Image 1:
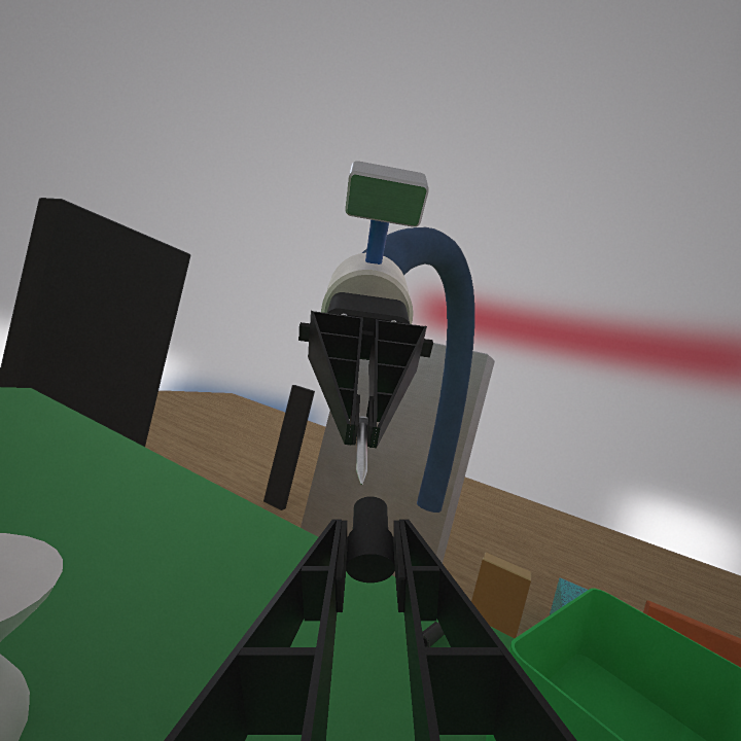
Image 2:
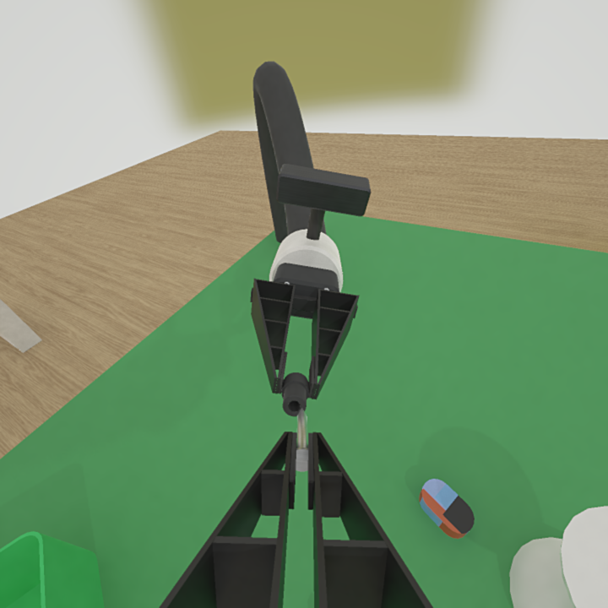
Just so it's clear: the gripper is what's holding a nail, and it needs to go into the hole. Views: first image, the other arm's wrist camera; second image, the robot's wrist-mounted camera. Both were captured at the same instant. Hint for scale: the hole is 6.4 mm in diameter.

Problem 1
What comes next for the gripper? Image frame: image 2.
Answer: Move the nail 3.9 mm left and 3.6 mm farther from the camera. Then slide it straight in.
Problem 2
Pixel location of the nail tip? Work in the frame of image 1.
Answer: (361,484)
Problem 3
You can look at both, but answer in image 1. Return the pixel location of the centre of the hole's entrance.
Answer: (370,507)
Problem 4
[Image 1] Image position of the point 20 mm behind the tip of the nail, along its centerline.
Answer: (362,448)
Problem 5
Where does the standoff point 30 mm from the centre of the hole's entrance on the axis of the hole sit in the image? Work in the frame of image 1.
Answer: (370,451)
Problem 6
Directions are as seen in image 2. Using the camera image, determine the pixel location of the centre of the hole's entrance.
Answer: (294,406)
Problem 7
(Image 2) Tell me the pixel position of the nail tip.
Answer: (301,408)
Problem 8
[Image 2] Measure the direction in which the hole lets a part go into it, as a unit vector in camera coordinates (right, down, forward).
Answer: [0.00, -0.24, 0.97]
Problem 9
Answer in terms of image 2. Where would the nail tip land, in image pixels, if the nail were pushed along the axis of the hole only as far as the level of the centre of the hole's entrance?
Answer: (302,400)
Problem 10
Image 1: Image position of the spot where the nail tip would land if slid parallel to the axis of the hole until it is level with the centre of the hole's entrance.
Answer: (361,499)
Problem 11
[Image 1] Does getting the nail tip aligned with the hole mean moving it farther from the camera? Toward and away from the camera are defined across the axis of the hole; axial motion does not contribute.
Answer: Yes
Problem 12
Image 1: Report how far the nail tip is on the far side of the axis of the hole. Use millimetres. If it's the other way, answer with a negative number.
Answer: -4.0
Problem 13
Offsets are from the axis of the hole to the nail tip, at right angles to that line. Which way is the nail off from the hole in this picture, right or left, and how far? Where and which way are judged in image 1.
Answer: Left, 3.5 mm
